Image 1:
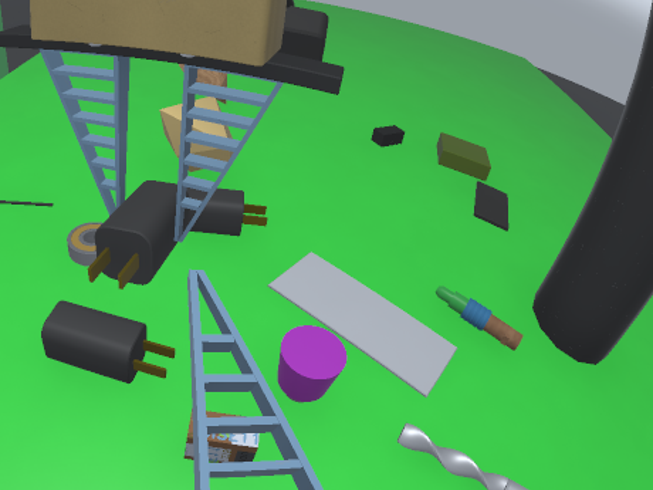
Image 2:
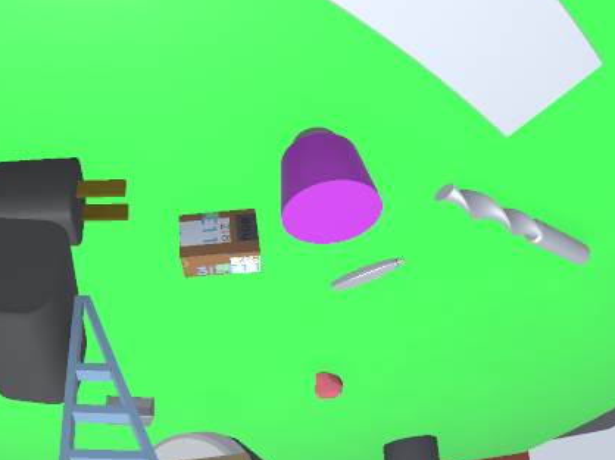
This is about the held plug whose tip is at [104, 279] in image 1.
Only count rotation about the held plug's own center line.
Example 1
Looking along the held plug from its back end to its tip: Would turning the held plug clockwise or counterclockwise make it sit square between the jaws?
Counterclockwise
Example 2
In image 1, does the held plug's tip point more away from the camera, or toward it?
Toward
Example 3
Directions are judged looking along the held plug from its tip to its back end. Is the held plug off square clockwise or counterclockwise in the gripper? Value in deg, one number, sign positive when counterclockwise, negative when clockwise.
5
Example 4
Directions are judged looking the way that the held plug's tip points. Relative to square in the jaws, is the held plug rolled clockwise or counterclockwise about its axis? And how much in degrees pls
Clockwise, 5°
